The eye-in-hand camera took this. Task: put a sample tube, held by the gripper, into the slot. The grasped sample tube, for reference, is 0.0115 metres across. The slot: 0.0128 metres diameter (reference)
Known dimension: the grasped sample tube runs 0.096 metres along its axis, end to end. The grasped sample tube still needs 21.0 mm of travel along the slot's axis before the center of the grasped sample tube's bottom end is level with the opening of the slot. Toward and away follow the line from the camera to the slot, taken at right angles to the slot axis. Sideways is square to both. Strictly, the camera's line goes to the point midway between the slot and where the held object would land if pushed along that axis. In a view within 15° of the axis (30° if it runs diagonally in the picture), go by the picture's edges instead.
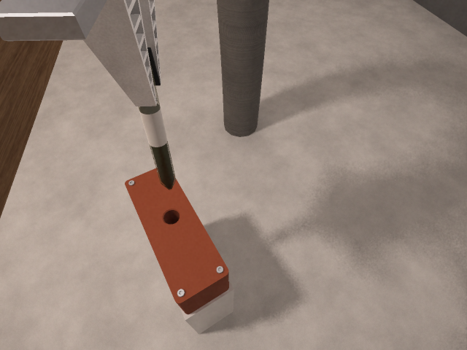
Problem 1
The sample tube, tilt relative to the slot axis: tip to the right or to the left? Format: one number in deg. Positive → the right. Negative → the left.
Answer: -3
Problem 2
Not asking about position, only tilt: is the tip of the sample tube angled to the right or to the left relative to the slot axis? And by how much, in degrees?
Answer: 3° left
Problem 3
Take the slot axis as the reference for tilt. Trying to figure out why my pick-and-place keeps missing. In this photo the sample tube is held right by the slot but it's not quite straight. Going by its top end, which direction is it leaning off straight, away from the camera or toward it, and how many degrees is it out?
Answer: Away from the camera, 4°
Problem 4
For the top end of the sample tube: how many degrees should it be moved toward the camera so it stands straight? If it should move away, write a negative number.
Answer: +4°
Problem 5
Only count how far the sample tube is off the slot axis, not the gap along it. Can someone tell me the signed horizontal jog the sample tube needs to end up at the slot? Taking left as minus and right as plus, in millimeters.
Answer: -6 mm
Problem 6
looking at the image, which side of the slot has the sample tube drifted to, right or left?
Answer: right
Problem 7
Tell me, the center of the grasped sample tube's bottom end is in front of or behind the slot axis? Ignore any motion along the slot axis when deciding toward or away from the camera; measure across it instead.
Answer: behind
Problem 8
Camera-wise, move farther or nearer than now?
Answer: Nearer
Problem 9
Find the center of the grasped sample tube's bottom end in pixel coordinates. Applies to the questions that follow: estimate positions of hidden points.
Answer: (170, 188)
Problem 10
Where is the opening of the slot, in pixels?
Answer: (171, 216)
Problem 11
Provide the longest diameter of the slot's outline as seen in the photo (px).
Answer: 17
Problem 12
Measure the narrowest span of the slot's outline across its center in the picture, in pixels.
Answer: 14
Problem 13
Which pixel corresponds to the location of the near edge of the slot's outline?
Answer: (173, 223)
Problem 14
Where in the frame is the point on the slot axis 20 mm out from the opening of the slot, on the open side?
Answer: (166, 203)
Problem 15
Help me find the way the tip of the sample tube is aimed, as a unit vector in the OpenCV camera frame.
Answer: [-0.02, 0.66, 0.75]
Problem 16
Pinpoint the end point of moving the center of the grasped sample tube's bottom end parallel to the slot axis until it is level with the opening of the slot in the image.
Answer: (174, 202)
